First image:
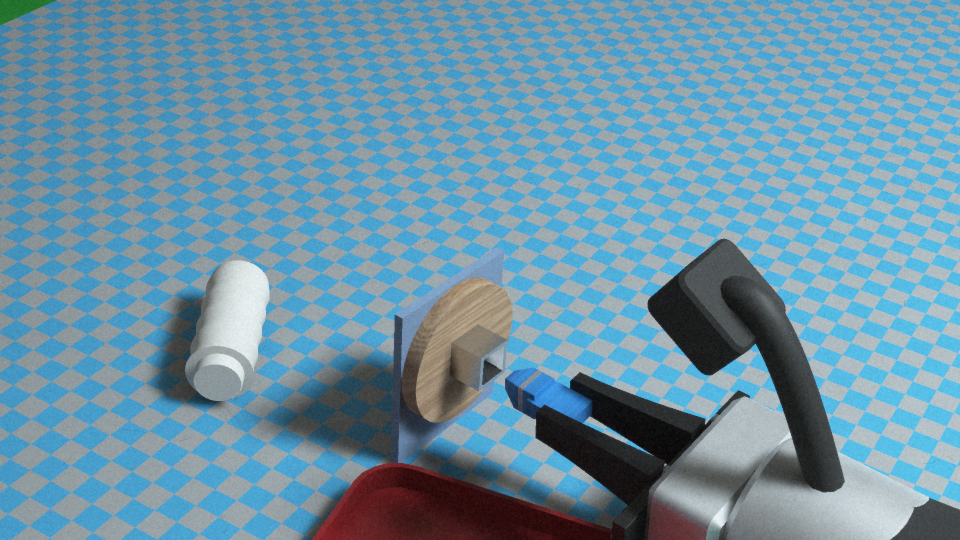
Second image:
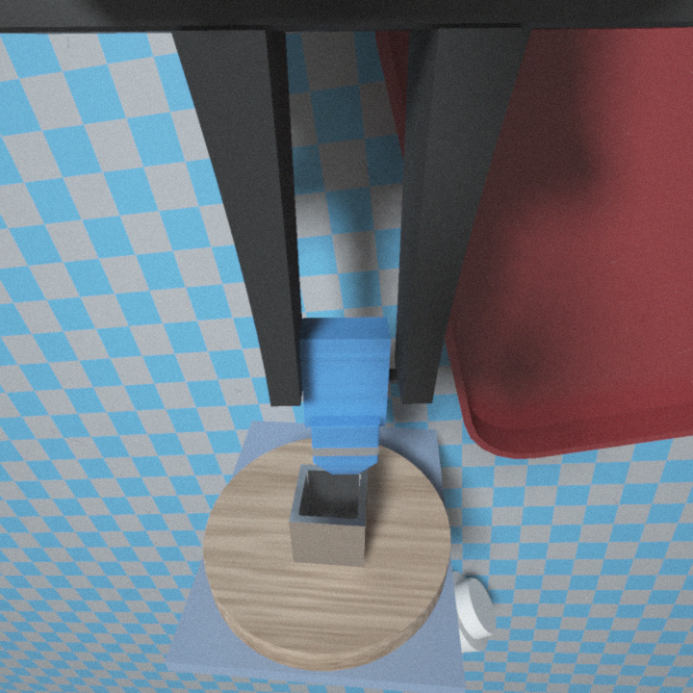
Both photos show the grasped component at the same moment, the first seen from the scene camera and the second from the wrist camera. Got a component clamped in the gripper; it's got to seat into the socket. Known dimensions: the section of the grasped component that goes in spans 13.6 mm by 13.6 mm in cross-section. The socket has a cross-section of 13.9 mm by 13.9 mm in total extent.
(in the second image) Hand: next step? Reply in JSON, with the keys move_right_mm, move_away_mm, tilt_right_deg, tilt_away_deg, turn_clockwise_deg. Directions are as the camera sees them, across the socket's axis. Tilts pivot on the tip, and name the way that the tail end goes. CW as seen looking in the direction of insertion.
{"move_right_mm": -3.6, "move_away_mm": 1.4, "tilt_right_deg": 0, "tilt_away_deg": 0, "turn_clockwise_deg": 6}

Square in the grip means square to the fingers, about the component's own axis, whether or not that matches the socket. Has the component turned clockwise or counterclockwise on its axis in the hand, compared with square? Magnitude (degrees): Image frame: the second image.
0 degrees
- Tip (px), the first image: [509, 379]
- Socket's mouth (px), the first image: [493, 365]
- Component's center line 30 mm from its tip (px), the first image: [567, 411]
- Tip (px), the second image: [345, 463]
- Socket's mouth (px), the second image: [330, 493]
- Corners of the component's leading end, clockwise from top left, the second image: [331, 453], [358, 453], [359, 473], [331, 474]
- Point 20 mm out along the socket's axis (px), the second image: [328, 433]
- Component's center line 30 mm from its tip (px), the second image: [344, 355]
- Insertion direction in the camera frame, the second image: [0.01, 0.84, 0.55]
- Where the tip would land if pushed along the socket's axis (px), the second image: [345, 497]
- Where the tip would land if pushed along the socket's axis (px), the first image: [487, 367]
